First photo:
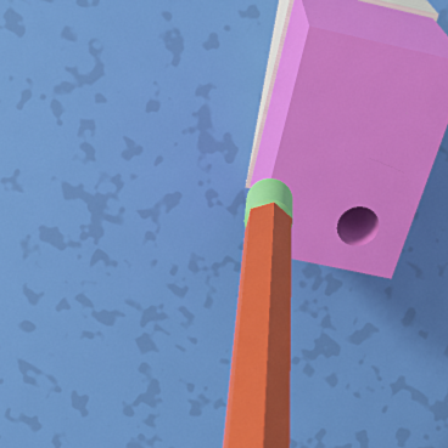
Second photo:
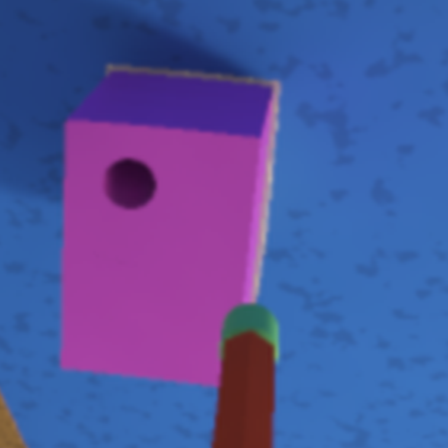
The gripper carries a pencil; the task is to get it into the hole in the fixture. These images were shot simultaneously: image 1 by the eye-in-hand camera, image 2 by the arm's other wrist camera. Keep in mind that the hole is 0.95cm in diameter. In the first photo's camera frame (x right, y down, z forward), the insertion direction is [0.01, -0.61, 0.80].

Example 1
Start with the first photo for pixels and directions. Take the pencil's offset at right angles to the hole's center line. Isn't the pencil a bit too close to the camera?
Yes
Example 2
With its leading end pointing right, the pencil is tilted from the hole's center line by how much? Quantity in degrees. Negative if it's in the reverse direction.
3.4
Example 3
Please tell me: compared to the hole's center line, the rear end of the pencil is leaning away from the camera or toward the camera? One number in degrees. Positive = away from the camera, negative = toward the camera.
0.9
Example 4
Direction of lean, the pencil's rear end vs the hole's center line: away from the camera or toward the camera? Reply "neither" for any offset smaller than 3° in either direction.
neither
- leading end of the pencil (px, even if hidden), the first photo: [269, 198]
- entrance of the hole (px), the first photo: [357, 226]
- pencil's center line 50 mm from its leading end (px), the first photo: [261, 340]
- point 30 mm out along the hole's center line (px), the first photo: [374, 288]
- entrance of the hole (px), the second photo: [129, 184]
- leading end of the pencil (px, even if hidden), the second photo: [250, 326]
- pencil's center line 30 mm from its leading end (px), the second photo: [244, 415]
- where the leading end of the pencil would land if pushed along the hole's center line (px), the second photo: [261, 263]
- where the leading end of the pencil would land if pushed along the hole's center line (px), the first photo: [265, 151]
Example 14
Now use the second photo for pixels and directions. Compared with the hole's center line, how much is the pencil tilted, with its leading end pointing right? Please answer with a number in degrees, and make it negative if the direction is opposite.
-2.0
